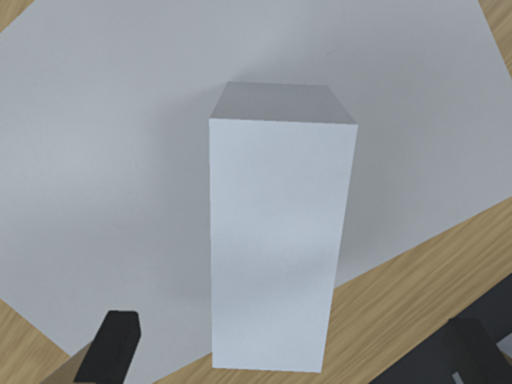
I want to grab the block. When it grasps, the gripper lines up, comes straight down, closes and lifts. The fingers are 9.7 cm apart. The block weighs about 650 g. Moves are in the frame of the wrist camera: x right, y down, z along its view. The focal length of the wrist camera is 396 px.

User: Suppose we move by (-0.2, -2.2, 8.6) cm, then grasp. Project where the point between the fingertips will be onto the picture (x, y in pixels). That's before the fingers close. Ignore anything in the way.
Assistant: (273, 231)

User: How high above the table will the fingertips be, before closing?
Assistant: 5.9 cm

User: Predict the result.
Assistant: It's held firmly, and lifts cleanly.

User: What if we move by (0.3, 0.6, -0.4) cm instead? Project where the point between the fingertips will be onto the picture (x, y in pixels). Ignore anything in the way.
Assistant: (303, 351)

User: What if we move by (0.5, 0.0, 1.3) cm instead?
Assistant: (302, 314)

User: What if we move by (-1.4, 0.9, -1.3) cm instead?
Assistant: (246, 372)

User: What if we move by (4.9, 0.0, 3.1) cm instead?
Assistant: (407, 300)
